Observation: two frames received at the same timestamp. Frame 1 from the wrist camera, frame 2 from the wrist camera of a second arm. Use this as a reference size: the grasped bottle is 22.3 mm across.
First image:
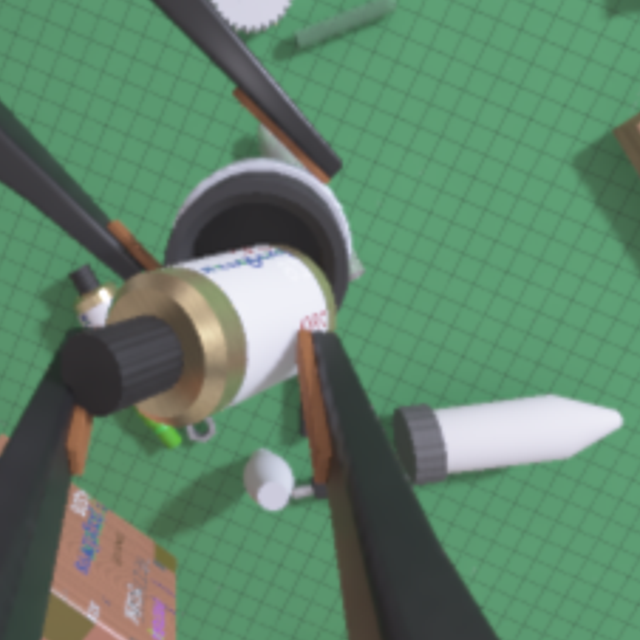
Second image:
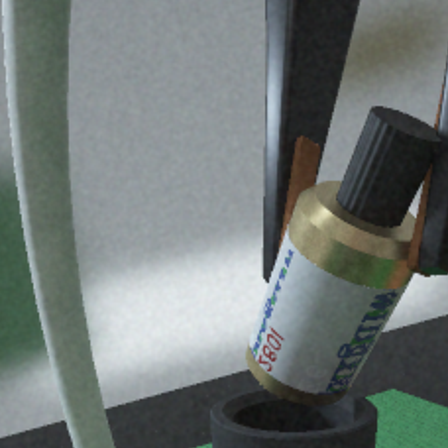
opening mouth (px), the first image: (254, 271)
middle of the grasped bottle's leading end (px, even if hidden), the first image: (281, 307)
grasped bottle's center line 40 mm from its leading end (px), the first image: (123, 363)
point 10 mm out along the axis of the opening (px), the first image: (251, 284)
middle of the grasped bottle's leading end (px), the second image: (294, 374)
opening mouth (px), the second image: (293, 407)
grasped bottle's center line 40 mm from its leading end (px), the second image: (386, 169)
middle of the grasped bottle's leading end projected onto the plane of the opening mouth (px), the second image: (294, 397)
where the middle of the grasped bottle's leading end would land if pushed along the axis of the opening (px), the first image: (281, 300)
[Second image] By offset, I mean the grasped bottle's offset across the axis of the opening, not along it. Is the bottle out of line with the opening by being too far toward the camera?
No
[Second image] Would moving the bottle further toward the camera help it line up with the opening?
Yes
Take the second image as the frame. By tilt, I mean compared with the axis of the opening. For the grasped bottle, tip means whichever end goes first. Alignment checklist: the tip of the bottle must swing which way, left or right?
right
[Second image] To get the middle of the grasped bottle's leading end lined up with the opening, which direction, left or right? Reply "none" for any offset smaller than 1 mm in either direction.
none
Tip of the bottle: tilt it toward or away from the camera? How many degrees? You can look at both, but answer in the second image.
Toward, 24°
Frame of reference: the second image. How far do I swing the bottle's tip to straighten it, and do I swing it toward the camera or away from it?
24°, toward the camera
